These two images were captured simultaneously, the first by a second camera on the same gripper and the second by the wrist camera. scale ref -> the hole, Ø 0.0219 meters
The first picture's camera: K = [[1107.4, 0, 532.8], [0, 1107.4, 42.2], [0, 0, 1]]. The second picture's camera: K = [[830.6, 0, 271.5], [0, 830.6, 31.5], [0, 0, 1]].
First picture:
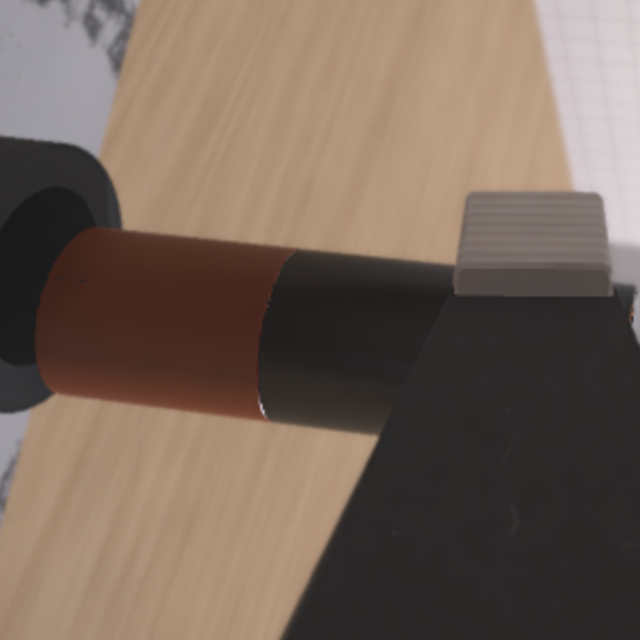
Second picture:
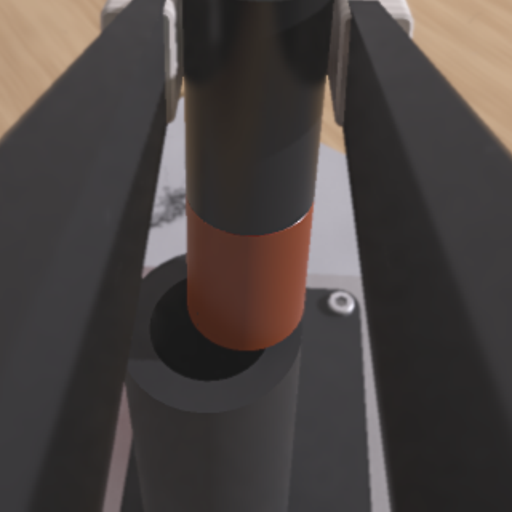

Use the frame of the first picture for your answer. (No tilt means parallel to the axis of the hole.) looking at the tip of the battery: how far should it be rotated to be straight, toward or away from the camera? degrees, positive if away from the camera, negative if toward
+4.2°
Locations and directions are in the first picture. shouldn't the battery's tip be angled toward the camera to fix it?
no
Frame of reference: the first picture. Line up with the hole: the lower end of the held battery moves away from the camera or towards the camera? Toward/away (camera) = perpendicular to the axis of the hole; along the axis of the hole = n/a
towards
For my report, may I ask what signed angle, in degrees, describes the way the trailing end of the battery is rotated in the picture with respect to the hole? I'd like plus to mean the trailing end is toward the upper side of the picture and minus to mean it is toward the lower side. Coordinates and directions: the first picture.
+1.5°
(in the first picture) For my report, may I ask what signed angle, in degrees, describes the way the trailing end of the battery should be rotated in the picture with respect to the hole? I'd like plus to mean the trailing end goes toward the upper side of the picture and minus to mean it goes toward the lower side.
-1.5°
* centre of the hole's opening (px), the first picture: (43, 275)
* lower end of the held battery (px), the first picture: (82, 309)
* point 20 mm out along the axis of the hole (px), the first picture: (189, 295)
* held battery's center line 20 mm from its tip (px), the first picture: (230, 327)
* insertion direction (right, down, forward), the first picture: [-0.97, -0.08, 0.23]
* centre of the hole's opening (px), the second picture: (211, 323)
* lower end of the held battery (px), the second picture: (245, 301)
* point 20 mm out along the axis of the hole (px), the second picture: (208, 253)
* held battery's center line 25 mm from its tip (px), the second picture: (250, 201)
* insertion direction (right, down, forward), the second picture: [-0.03, 0.79, 0.61]
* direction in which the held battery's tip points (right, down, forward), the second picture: [-0.04, 0.84, 0.55]
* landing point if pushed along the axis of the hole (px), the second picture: (245, 309)
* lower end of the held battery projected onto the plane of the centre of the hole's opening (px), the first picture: (65, 307)
